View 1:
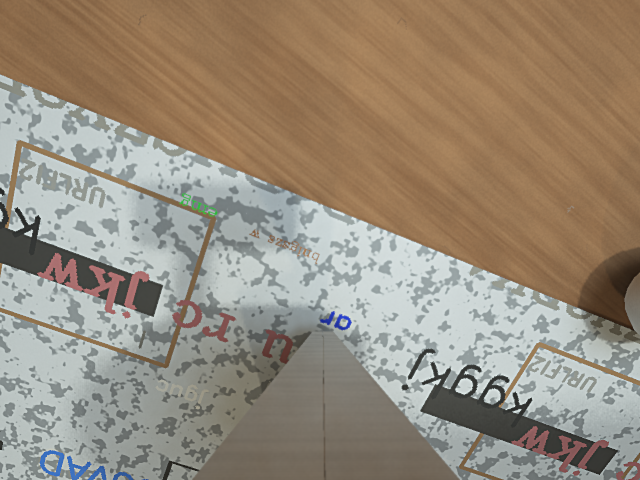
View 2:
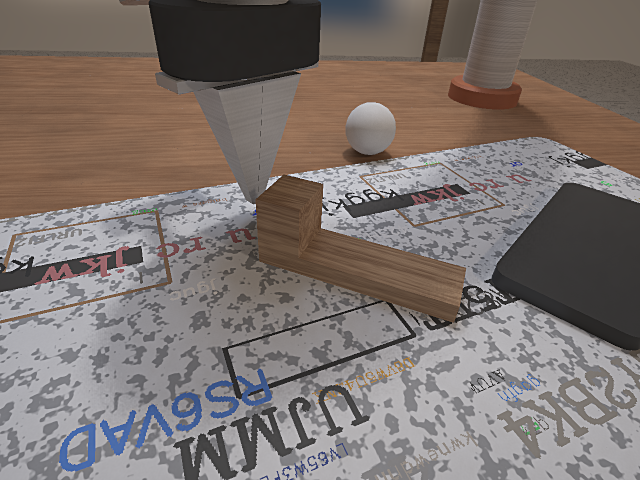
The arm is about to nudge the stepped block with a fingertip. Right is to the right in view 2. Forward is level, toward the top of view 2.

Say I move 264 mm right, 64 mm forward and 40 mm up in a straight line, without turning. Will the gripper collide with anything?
No
